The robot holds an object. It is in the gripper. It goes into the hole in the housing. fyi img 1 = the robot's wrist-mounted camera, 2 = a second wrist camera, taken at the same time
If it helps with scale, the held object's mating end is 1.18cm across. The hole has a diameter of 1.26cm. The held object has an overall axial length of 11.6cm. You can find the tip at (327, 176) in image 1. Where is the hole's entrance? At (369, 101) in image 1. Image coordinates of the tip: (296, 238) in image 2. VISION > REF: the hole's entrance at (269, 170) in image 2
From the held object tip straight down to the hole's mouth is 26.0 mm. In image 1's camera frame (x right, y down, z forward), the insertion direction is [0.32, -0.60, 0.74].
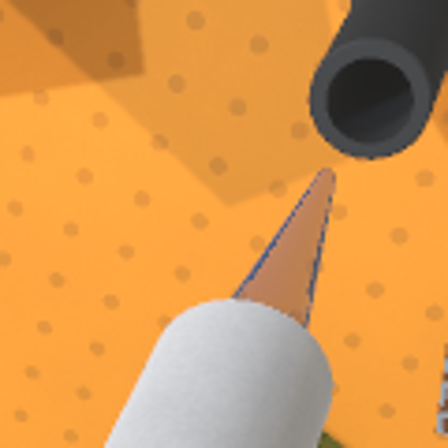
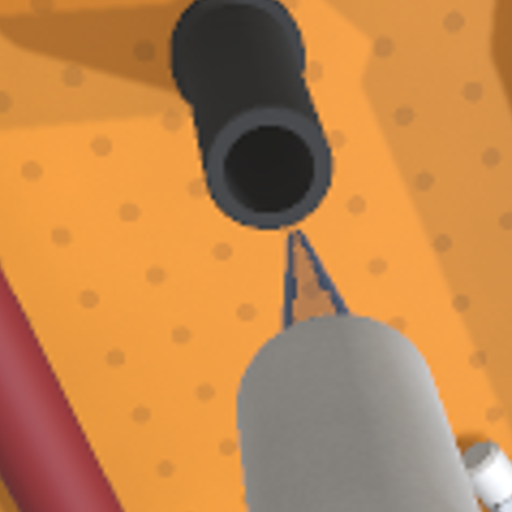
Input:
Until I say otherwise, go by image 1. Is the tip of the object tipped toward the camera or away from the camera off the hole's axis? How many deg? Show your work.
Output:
If it were straight, the object would be seen about 25° from end-on
It's seen about 29° from end-on
Its back end leans 29 - 25 = 4° away from the camera, so its tip points toward the camera
Final answer: 4° toward
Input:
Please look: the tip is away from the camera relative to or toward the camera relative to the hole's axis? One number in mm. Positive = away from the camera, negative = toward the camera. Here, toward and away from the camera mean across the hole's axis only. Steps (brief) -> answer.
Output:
Image 1: tip at (327, 176), hole at (369, 101)
Image 2: tip at (296, 238), hole at (269, 170)
Let g be the gap along the axis, d the offset away from image 1's camera, and s the offset to the right in image 1
s ≈ -1.0 mm
In image 1 it looks 10.5 mm out along the axis: 0.37 g + 0.93 d + 0.01 s = 10.5
In image 2 it looks 8.9 mm out along the axis: 0.37 g - 0.93 d + 0.02 s = 8.9
Solving: g = 26.3 mm, d = 0.9 mm
Final answer: 0.9
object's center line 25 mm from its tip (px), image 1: (286, 272)
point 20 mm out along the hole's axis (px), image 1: (345, 155)
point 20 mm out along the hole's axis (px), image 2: (285, 228)
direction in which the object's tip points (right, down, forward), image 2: [-0.14, -0.50, 0.86]
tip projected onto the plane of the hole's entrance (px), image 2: (274, 162)
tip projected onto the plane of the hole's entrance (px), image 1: (360, 104)
